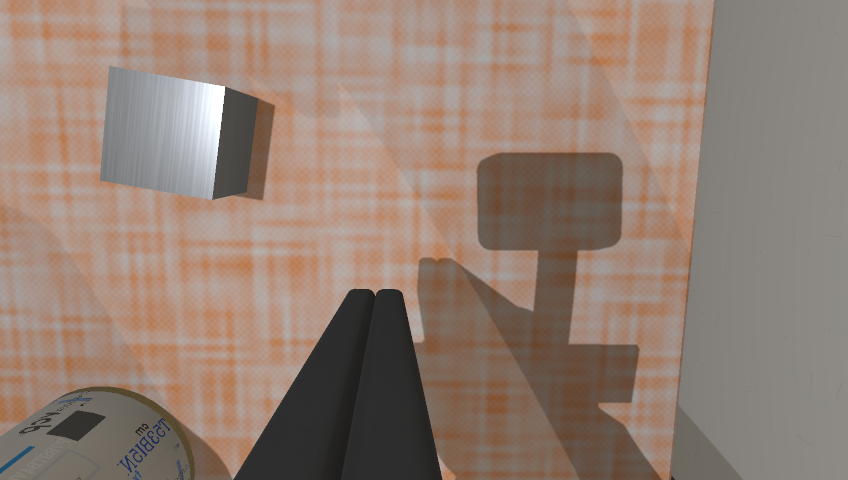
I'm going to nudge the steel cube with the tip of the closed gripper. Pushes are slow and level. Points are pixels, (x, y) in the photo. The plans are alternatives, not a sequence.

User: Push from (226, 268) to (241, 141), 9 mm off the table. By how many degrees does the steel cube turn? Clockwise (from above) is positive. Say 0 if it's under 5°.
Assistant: -43

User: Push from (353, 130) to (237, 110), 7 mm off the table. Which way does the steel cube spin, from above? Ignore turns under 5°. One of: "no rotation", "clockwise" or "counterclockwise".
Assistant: counterclockwise

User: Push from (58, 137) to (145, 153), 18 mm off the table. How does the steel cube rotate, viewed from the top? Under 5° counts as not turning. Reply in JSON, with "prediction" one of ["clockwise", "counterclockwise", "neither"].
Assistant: {"prediction": "counterclockwise"}
